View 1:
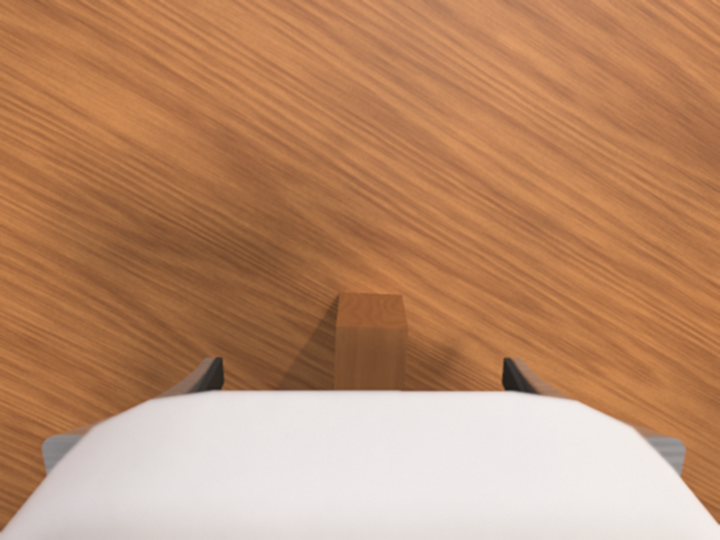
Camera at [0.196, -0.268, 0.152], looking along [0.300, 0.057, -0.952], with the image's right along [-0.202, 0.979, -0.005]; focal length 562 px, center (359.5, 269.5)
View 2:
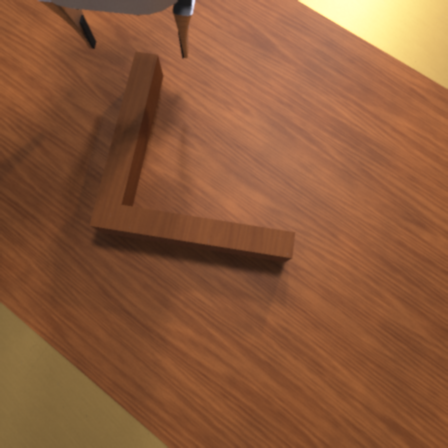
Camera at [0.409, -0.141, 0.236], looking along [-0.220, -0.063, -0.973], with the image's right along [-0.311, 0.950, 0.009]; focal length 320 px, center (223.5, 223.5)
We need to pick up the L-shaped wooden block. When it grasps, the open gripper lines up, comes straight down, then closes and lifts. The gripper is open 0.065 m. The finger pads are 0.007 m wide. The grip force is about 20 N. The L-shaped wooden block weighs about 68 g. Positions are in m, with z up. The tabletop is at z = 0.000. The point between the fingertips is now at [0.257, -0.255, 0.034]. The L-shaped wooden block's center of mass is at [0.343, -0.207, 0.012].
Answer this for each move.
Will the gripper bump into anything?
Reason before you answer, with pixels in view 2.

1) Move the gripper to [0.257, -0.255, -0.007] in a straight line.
Path of the gripper's tip: [139, 50] to [151, 86]
Height above the table: 0.034 m to -0.007 m
After 0.034 m, a finger hits the table at [188, 81].
Answer: Yes.
